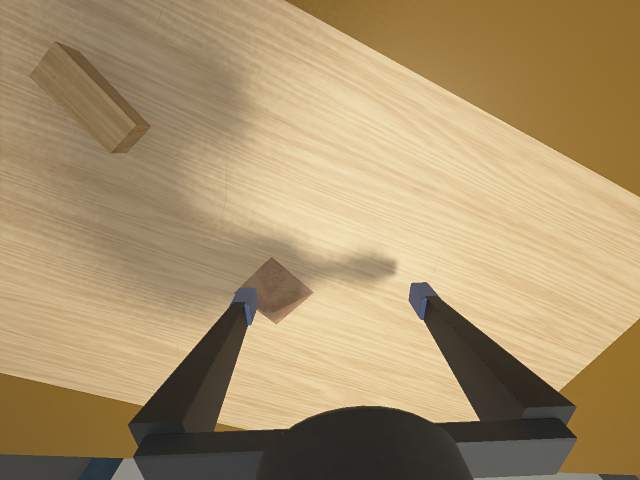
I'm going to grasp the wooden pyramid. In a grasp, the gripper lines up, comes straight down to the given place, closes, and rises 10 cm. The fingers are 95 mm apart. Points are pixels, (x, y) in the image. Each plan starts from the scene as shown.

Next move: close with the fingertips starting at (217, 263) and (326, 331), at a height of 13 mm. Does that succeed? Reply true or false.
false

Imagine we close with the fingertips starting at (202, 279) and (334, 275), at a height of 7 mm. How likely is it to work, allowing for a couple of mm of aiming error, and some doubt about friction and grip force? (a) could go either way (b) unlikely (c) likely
b
